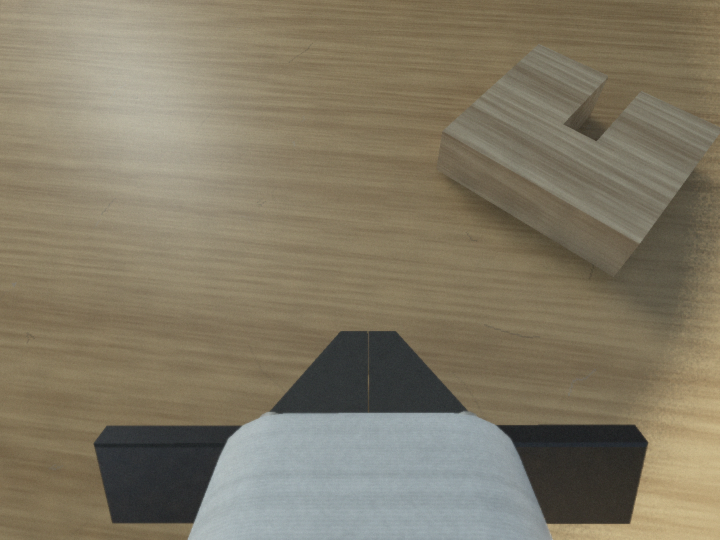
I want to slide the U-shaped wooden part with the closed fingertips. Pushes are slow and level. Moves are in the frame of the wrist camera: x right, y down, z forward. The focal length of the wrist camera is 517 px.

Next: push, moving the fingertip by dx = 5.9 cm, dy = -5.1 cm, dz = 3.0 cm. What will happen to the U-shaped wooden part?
It slides along with almost no turn.

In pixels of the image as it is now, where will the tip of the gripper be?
(539, 180)

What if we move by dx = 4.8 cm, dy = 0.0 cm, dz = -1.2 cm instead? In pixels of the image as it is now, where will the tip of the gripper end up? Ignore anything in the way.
(554, 347)

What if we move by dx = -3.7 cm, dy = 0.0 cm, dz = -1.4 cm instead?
(224, 349)
